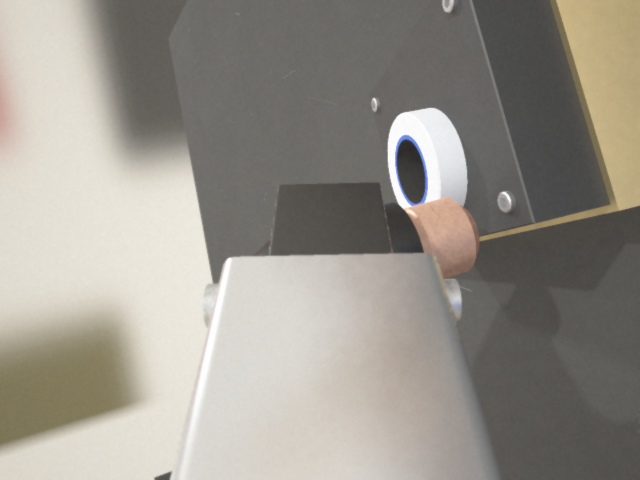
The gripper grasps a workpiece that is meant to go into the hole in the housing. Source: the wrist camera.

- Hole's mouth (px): [410, 172]
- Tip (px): [463, 232]
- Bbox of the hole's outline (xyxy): [396, 139, 425, 203]
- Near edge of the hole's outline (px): [423, 166]
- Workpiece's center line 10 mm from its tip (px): [420, 244]
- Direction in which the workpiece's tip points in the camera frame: [0.95, -0.26, 0.20]
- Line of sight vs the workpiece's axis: 62 degrees
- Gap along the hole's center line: 0.3 mm
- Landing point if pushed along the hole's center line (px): [465, 231]
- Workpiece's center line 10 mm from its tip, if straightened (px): [420, 242]
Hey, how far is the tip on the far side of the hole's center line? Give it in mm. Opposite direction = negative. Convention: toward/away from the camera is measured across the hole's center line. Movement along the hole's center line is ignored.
-20.7
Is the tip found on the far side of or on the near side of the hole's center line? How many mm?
Near side, 20.7 mm
